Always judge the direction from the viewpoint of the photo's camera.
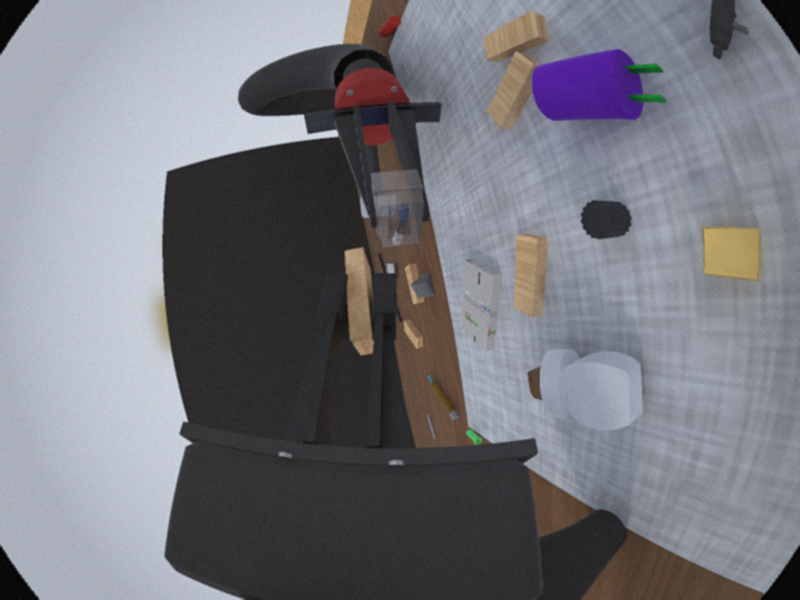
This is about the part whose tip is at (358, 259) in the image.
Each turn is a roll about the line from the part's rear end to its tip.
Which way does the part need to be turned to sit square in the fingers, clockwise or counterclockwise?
clockwise
